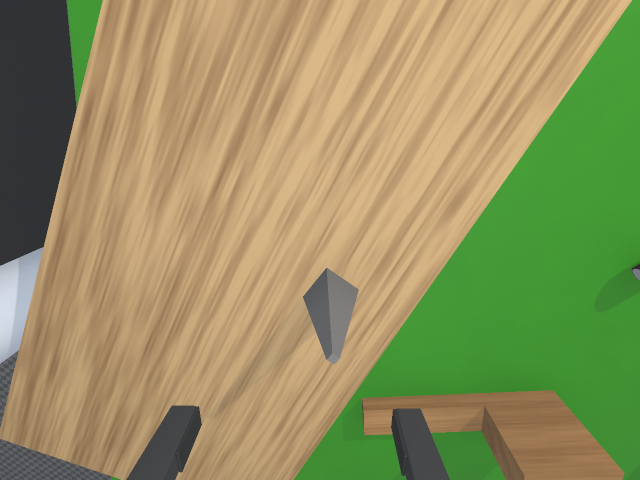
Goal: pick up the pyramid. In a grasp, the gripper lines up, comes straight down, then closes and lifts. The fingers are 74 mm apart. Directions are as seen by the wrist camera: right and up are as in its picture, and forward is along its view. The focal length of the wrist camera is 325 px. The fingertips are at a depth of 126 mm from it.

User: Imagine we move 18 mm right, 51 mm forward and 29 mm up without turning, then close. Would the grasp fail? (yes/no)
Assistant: yes

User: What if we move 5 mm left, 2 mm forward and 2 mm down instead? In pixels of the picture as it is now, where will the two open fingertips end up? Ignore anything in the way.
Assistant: (189, 418) and (378, 421)

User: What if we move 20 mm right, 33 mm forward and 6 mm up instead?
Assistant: (265, 366) and (417, 367)

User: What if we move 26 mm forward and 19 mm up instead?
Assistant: (220, 345) and (379, 347)

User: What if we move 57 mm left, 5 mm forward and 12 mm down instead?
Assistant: (63, 439) and (246, 441)

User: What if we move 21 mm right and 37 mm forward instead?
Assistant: (270, 375) and (418, 377)

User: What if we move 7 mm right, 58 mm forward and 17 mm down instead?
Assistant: (251, 389) and (382, 391)
